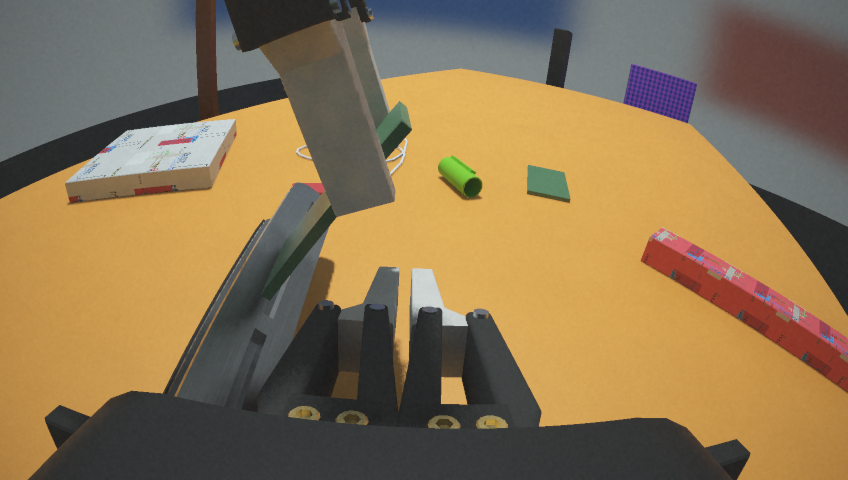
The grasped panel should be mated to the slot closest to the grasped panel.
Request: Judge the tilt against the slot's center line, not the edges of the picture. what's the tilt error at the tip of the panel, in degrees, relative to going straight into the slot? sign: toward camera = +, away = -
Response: +3°
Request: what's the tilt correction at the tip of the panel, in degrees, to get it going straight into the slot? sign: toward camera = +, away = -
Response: -3°
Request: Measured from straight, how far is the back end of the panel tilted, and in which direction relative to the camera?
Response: 3°, away from the camera
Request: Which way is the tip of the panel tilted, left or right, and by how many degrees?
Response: Right, 3 degrees
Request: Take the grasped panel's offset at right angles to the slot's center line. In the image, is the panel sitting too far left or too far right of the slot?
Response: Left
